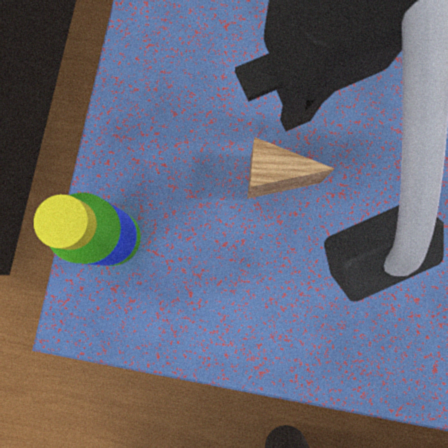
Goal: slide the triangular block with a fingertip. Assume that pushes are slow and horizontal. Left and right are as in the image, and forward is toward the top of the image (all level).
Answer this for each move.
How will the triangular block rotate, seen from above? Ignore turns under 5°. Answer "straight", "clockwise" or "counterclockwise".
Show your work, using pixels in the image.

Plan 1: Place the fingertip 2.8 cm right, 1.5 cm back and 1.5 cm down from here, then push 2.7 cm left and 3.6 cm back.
Center of mass: [275, 172]
Path: [330, 147] to [294, 195]
Looking along the push, its line passes 2.1 cm left of the center of mass.
Pushing on the left turns it clockwise.
Answer: clockwise
